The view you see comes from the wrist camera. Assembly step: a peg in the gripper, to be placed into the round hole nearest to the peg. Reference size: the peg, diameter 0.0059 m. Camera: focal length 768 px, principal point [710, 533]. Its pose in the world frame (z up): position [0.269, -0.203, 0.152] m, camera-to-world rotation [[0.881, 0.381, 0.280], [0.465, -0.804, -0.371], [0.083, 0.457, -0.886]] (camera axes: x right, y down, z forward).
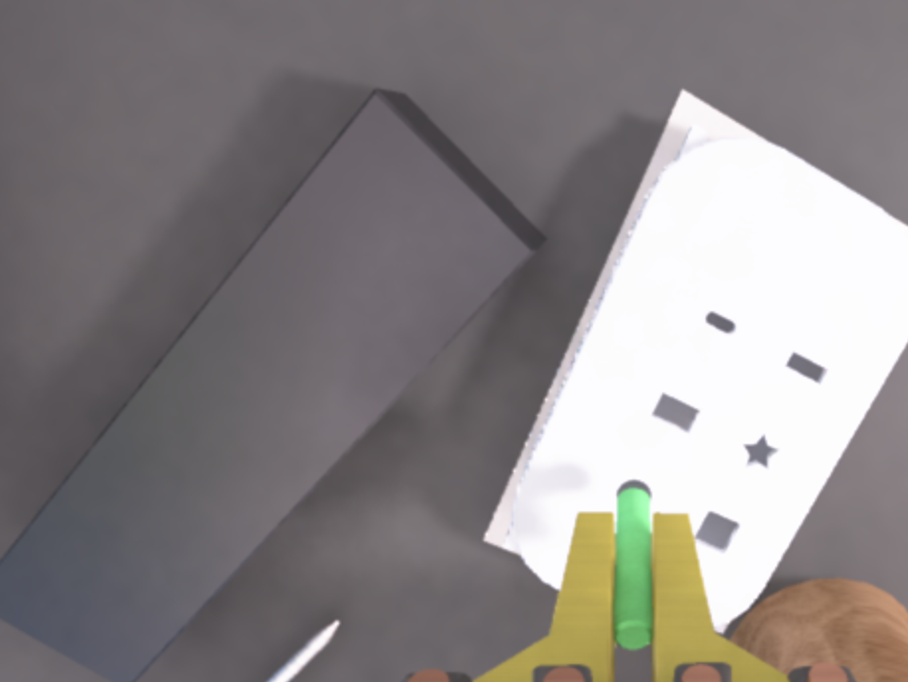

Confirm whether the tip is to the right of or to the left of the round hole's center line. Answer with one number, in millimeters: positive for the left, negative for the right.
0
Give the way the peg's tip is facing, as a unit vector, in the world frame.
[-0.09, 0.18, -0.98]
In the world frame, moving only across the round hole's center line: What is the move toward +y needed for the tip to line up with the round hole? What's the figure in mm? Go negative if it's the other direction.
-2
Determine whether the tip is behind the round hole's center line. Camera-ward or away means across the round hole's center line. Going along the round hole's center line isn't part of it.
No
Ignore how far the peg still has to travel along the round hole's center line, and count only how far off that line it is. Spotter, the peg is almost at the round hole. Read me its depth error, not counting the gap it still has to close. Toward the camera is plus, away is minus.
+3 mm
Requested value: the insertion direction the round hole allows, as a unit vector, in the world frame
[0.00, -0.08, -1.00]
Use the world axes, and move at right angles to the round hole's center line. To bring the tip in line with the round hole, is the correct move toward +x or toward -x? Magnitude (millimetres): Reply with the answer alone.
+x, 1 mm
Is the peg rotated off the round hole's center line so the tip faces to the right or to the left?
Right
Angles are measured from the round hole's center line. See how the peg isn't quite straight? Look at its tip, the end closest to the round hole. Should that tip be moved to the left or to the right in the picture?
Left
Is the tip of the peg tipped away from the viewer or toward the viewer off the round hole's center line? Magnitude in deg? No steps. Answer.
Toward, 15.4°
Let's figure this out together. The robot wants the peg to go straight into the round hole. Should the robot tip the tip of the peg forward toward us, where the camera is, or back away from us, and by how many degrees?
Back away from us, 15.4 degrees.
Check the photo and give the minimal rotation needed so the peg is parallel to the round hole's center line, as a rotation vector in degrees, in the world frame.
[-15, -5, 0]
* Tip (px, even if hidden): [633, 500]
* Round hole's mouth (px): [634, 496]
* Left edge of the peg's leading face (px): [620, 501]
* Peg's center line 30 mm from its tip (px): [633, 620]
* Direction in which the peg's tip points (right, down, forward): [-0.08, -0.62, 0.78]
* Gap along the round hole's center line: 9 mm
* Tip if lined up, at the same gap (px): [635, 514]
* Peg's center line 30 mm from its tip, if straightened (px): [639, 574]
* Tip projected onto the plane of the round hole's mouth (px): [632, 483]
